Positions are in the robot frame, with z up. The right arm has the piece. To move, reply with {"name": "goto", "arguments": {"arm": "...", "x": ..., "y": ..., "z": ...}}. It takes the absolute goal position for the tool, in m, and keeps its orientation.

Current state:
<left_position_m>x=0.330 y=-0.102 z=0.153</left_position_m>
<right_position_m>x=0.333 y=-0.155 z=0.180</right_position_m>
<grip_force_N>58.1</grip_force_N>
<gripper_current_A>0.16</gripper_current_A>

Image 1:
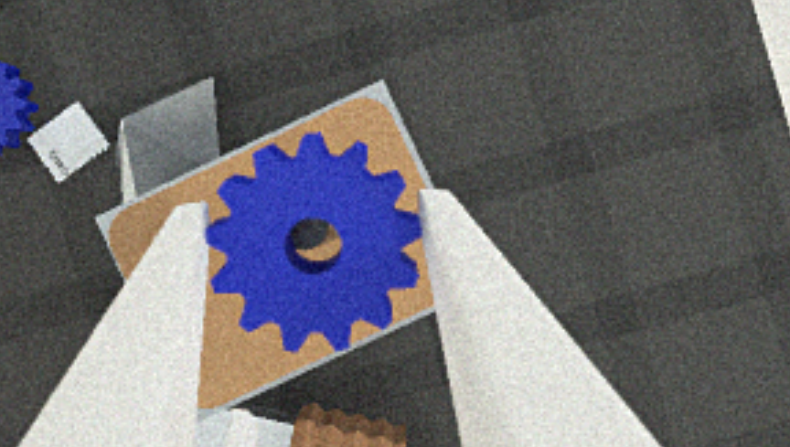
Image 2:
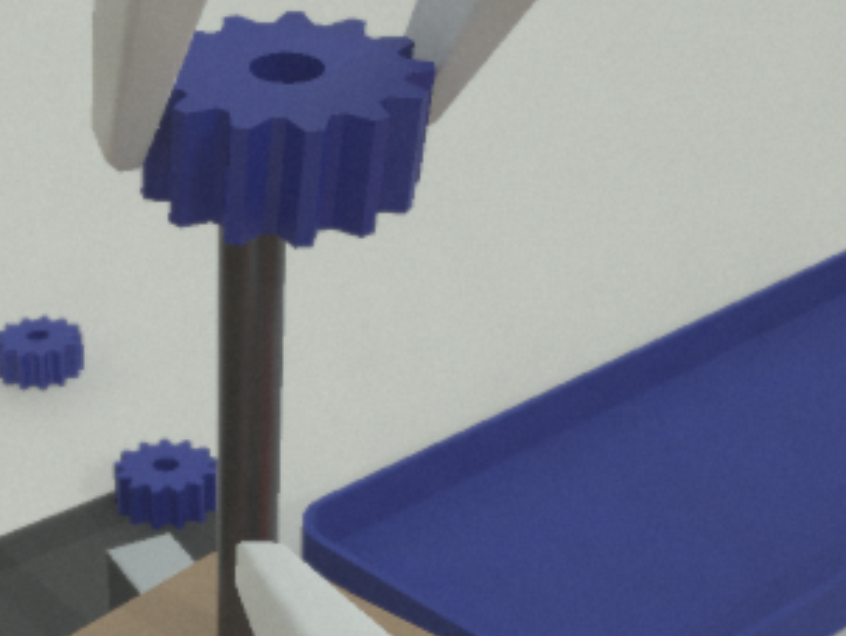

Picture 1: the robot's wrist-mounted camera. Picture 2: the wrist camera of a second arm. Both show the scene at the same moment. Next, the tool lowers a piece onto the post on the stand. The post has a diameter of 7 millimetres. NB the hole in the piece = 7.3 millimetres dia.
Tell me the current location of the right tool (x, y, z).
x=0.333 y=-0.155 z=0.180
